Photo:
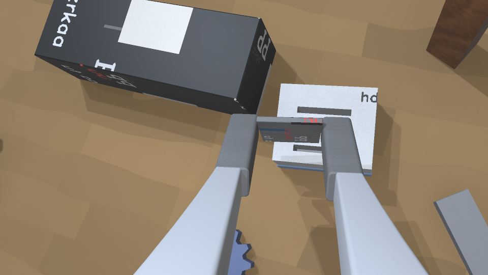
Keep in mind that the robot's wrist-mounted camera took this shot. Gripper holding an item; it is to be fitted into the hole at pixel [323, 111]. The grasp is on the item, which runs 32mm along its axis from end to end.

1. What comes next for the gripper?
Tilt the item's rear end 7° to the left and 2° toward the bottom of the picture, pivoting on its bottom. Roll it 4° clockwise, as seen from its rear end. Shift the item 13.6 mm to the right and 15.9 mm toward the top of the picture. Then slide it straight in.
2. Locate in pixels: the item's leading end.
[291, 140]
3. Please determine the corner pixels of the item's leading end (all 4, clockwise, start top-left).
[263, 136], [319, 138], [318, 143], [263, 141]
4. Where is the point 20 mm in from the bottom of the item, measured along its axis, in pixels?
[289, 128]
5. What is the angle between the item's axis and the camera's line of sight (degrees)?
13
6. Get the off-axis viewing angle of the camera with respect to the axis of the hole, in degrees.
15
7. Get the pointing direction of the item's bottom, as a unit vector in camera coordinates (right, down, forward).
[0.12, 0.24, 0.96]
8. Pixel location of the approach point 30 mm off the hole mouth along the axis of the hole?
[318, 92]
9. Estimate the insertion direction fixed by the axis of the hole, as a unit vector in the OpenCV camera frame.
[0.25, 0.19, 0.95]
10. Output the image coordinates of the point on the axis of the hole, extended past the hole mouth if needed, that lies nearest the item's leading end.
[321, 102]
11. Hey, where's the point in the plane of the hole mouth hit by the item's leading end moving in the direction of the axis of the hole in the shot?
[295, 146]
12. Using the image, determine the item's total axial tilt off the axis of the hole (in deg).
7
